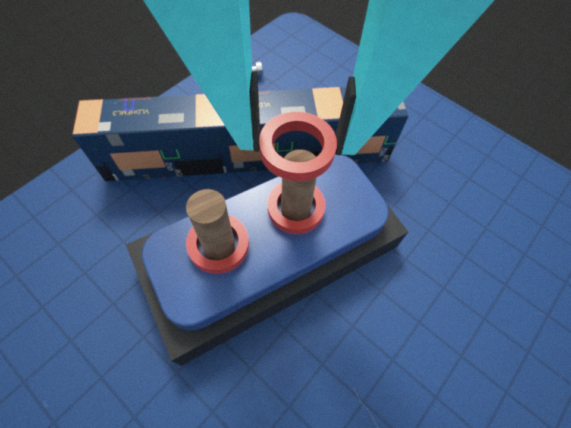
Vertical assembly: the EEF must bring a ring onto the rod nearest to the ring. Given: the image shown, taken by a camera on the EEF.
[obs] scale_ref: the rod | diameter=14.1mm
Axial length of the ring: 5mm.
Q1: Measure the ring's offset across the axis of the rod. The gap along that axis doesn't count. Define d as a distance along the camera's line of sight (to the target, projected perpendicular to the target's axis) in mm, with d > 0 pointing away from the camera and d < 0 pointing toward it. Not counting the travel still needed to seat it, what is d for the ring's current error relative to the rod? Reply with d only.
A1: -2.8

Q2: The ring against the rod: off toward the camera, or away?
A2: toward the camera

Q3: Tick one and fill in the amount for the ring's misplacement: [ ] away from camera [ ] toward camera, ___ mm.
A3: Toward camera, 2.8 mm

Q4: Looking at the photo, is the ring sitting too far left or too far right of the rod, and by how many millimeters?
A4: Too far left, 1.8 mm

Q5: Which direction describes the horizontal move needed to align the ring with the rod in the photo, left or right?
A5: Right

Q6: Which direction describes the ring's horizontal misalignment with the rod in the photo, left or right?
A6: Left
